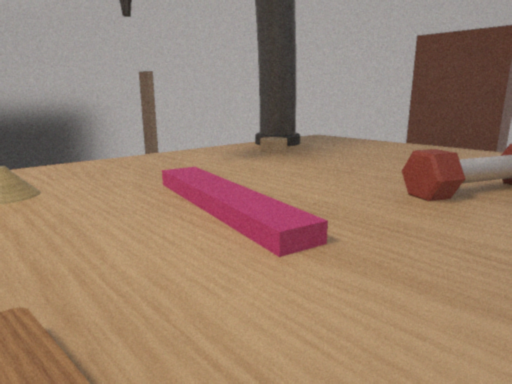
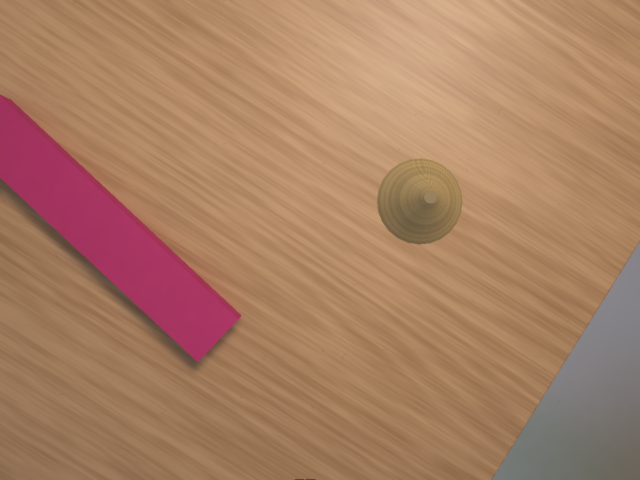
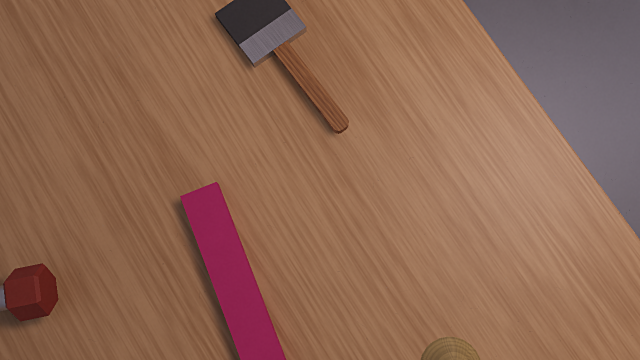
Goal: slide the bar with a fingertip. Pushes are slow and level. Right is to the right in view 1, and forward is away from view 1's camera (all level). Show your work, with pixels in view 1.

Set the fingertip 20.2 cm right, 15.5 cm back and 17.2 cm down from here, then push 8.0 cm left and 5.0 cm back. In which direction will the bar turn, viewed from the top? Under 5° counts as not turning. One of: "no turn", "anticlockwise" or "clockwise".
Center of mass: [224, 198]
Path: [336, 214] to [230, 238]
Looking along the push, its line passes 7.6 cm left of the center of mass.
Pushing on the left turns it clockwise.
Answer: clockwise
